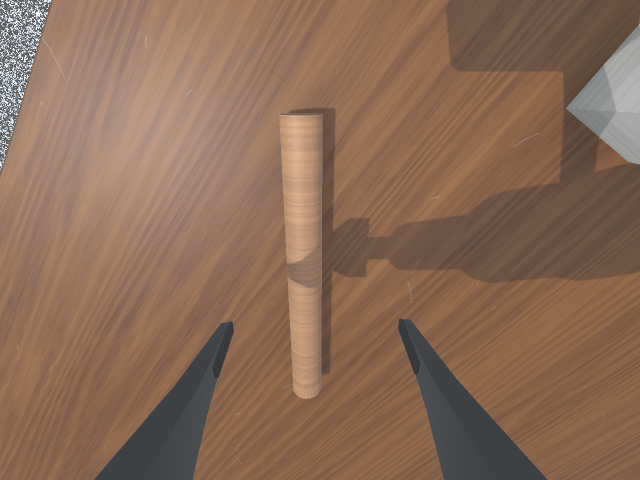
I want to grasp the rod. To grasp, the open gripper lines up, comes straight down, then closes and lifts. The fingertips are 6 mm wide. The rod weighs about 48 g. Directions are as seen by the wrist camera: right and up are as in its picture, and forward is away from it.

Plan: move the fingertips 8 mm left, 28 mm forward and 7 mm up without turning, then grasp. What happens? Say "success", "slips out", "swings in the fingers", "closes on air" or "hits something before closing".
closes on air

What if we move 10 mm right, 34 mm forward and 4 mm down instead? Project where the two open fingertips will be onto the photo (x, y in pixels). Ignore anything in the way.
[269, 316] and [401, 314]

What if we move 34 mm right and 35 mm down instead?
[311, 407] and [475, 404]

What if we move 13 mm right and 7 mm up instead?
[264, 309] and [429, 307]

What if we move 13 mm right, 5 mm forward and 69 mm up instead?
[265, 169] and [424, 167]

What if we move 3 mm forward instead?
[235, 324] and [396, 321]

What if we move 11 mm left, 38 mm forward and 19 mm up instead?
[232, 272] and [361, 270]

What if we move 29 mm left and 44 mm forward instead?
[203, 304] and [328, 302]
